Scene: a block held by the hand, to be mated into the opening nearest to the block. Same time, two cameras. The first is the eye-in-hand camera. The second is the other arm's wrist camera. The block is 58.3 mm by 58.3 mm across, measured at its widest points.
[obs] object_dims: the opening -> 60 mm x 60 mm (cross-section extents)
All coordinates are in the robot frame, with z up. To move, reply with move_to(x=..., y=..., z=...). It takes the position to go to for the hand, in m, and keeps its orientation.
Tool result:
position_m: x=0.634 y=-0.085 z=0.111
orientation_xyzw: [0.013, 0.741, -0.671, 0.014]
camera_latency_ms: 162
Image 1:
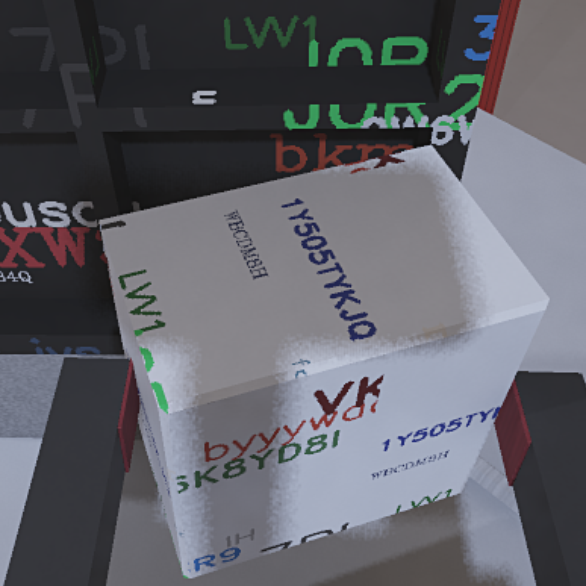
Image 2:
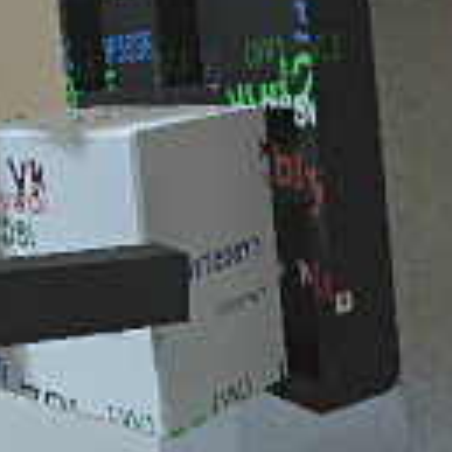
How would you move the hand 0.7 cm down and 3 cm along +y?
move_to(x=0.634, y=-0.055, z=0.104)
